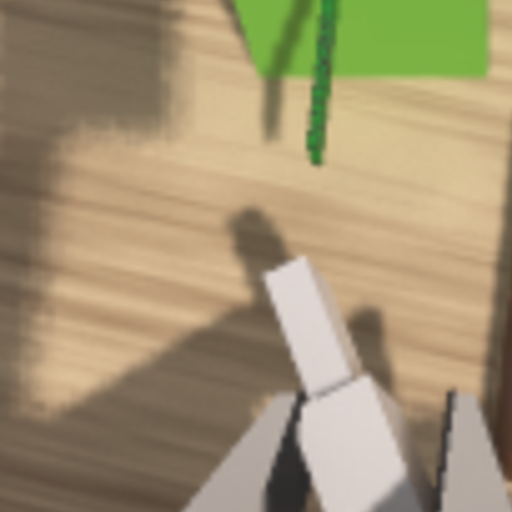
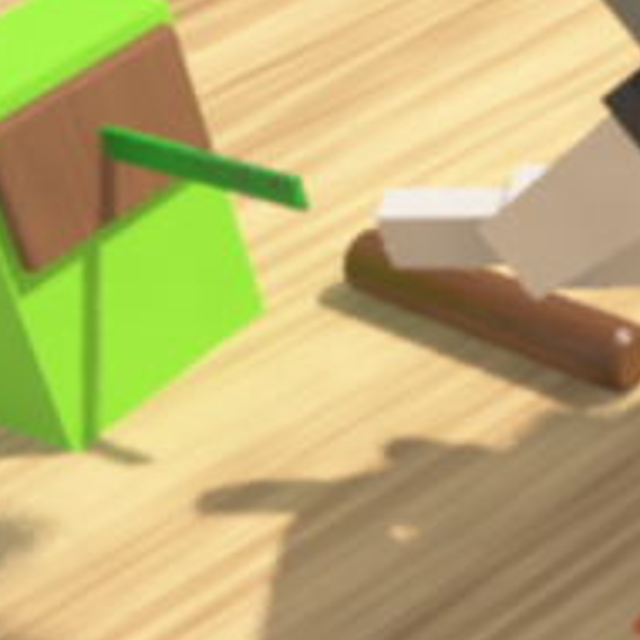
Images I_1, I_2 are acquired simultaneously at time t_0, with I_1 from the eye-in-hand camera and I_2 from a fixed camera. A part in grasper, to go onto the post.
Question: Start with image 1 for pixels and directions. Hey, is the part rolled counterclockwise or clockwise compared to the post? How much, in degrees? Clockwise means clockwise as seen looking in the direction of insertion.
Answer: counterclockwise, 11°
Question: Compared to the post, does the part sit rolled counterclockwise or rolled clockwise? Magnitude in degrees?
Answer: counterclockwise, 11°
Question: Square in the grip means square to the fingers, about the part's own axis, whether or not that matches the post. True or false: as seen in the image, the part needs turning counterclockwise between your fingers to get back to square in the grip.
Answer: False
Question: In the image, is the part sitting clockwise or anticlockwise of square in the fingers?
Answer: anticlockwise
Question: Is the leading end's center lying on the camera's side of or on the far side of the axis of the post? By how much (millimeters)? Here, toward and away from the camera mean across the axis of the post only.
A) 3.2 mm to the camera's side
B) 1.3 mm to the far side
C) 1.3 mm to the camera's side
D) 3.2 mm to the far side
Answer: B
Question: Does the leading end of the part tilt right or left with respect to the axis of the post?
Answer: left
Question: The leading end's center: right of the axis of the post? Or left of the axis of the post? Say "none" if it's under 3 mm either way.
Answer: none
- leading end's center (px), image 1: [296, 278]
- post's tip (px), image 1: [314, 155]
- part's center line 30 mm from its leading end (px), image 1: [368, 465]
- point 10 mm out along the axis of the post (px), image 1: [308, 213]
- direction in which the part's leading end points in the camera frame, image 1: [-0.40, -0.80, 0.45]
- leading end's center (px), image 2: [389, 228]
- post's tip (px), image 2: [301, 194]
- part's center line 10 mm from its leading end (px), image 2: [450, 228]
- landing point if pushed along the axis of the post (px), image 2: [298, 203]
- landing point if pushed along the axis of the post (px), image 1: [308, 159]
